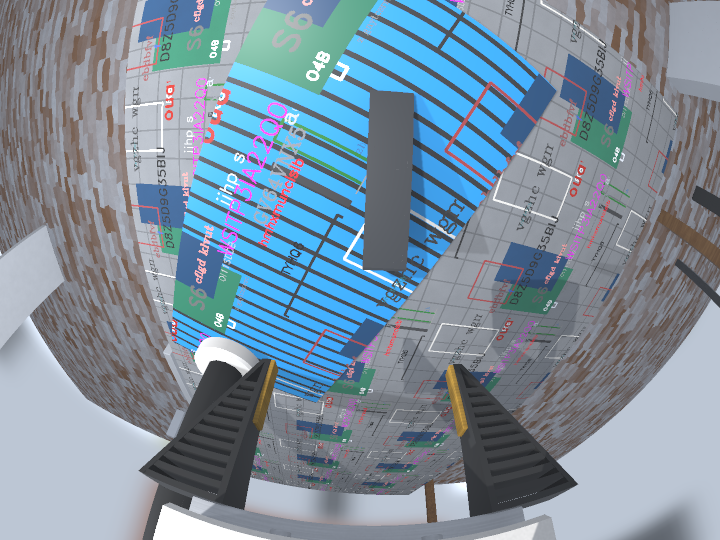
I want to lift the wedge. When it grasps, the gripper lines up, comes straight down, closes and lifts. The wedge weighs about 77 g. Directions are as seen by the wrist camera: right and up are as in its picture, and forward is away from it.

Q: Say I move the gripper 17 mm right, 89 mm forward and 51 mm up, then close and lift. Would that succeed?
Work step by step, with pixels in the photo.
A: Open fingertips: (335, 252) and (433, 255)
Their height above the table: 34 mm
Way in: clear.
The fingers overlap it by 9 mm from their tips.
Width at the pads: 29 mm
Once gripped, the pads press on it head-on.
Weight: about 77 g
Center of mass: (386, 198), 35 mm horizontally from the middle of where it's gripped
The pads can hold that.
Answer: Yes

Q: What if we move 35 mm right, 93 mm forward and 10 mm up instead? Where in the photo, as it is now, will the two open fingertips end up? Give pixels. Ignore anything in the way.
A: (360, 309) and (454, 311)

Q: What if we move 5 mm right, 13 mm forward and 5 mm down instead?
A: (296, 367) and (447, 370)
